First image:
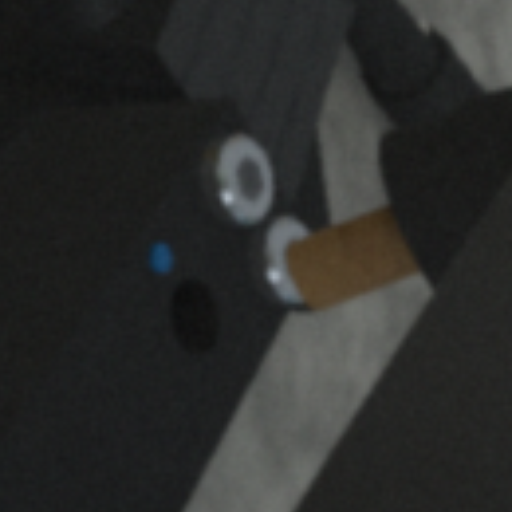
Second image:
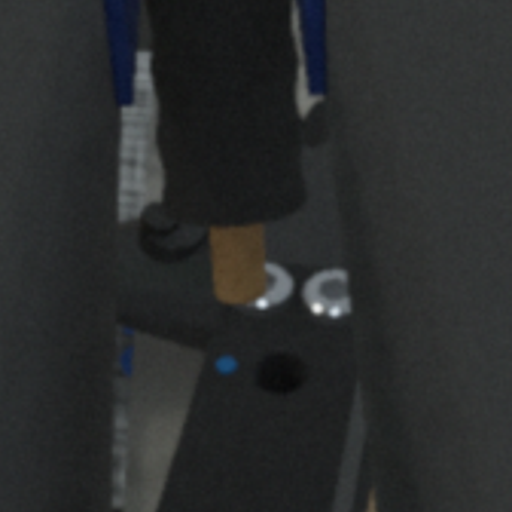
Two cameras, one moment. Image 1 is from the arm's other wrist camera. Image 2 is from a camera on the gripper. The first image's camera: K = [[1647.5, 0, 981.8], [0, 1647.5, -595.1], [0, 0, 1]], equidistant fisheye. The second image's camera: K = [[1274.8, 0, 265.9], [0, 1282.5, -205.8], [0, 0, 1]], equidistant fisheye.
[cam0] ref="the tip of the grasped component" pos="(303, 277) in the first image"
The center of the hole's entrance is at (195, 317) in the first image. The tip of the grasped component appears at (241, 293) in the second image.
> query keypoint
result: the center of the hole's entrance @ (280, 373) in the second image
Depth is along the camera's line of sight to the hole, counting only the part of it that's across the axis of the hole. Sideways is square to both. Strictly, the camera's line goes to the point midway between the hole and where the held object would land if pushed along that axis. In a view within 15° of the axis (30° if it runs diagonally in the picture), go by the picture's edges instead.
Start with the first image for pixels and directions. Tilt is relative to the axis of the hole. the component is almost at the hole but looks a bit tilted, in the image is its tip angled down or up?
its tip is angled down.

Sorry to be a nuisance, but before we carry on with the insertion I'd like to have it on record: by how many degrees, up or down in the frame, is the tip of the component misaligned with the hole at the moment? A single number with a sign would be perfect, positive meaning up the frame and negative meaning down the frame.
-18°

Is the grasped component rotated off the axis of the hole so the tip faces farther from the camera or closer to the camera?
closer

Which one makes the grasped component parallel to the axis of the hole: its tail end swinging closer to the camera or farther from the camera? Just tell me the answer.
closer

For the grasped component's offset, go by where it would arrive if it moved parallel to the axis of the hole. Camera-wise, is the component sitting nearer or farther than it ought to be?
nearer

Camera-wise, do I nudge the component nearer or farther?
farther
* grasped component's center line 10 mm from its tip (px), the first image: (431, 227)
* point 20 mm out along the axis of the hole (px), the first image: (433, 311)
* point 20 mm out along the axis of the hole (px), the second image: (274, 235)
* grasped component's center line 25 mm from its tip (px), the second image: (223, 49)
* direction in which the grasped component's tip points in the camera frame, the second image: [0.06, 1.00, 0.04]
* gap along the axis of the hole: 1.15 cm
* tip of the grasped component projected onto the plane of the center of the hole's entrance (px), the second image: (246, 368)
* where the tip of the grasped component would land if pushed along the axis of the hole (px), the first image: (172, 280)
